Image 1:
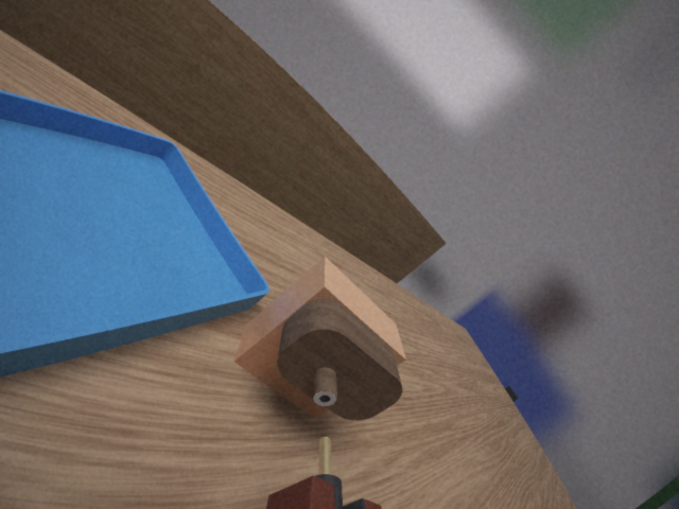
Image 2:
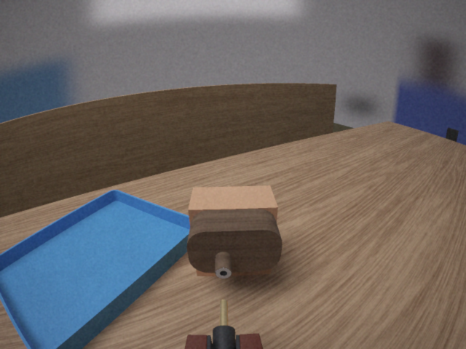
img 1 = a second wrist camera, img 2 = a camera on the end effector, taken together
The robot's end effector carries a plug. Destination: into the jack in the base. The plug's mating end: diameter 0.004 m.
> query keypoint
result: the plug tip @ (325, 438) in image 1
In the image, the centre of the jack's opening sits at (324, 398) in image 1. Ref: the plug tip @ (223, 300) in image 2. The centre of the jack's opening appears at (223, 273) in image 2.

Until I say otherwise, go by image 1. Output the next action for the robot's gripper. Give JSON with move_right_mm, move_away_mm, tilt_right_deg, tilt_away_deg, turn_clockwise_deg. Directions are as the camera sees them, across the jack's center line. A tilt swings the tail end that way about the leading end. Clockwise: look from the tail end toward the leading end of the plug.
{"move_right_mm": 0.0, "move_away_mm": 0.0, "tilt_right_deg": 0, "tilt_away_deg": 0, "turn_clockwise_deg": 0}

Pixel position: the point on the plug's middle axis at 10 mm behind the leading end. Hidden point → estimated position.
(325, 462)

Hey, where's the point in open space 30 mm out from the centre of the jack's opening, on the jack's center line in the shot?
(325, 462)

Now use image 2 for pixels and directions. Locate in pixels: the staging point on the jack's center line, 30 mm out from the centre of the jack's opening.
(223, 316)

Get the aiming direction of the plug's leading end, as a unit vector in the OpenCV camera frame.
[-0.03, -0.41, 0.91]

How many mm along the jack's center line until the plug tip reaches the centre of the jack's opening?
19.9 mm

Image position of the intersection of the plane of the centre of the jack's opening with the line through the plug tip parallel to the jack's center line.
(223, 273)

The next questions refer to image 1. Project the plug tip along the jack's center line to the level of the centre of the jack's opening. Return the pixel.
(324, 398)
